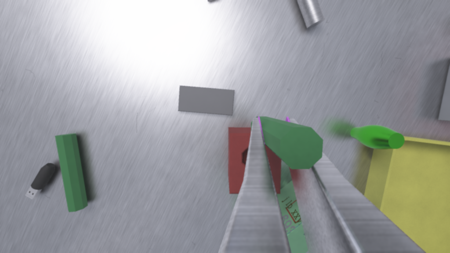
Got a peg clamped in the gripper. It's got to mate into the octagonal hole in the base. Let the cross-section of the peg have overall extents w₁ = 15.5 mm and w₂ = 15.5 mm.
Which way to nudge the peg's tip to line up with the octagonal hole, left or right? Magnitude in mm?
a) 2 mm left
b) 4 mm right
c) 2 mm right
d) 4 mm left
d
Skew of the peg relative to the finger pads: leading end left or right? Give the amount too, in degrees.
0°
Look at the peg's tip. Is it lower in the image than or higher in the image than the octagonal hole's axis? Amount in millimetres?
Higher, 26 mm
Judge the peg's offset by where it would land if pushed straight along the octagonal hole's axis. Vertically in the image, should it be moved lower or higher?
Lower
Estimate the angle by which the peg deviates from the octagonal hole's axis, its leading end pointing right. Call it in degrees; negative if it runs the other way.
0
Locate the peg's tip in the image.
[261, 126]
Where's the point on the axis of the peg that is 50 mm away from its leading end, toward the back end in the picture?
[281, 137]
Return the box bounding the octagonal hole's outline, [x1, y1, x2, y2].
[242, 147, 264, 168]
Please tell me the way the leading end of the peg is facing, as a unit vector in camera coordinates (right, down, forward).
[-0.01, -0.10, 0.99]
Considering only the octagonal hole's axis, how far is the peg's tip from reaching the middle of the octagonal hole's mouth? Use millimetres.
Hard to tell at this size: about 6 to 23 mm. A closer look would help.
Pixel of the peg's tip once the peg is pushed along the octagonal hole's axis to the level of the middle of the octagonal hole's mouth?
[259, 125]
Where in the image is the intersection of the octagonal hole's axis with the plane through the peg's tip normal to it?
[255, 160]
